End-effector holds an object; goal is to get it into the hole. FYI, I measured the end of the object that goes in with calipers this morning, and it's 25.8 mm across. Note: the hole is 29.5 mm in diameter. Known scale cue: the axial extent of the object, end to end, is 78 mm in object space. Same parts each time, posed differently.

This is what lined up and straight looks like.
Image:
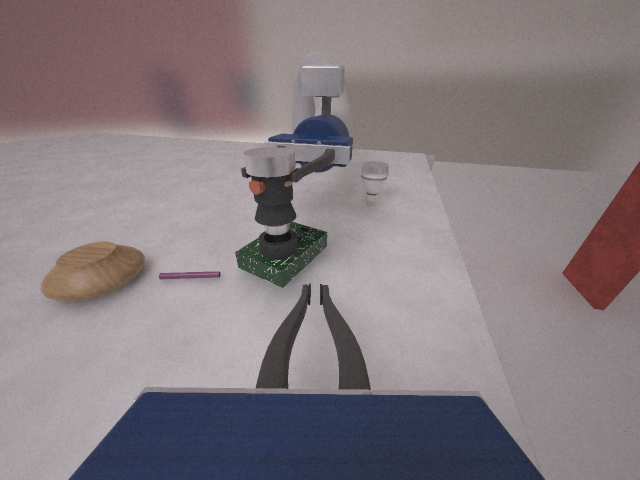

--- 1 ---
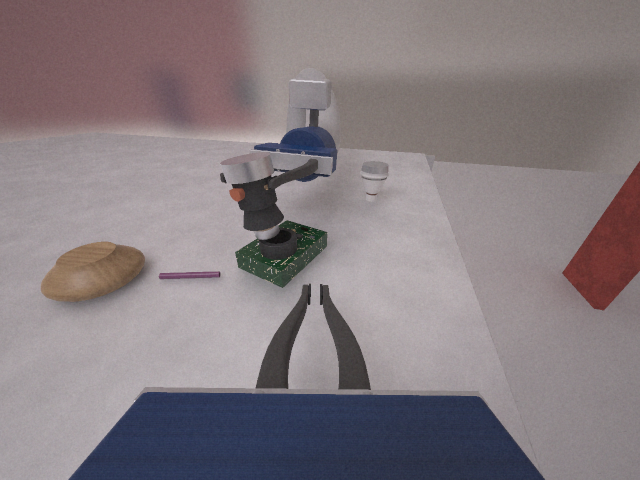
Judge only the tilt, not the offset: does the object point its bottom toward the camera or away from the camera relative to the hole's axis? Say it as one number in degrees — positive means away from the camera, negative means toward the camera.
-3
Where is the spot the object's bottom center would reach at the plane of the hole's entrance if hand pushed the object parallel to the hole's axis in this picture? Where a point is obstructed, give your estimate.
(267, 236)
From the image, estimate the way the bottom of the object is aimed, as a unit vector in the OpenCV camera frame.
[0.14, 0.85, 0.50]
